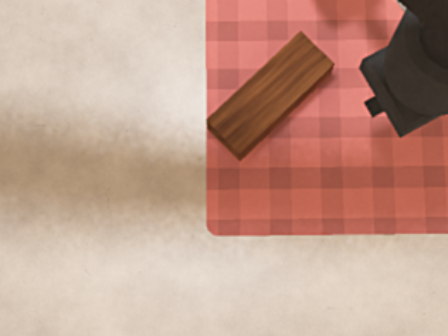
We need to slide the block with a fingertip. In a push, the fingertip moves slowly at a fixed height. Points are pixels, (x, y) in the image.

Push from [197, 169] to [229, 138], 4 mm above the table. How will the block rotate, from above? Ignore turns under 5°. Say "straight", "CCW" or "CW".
straight
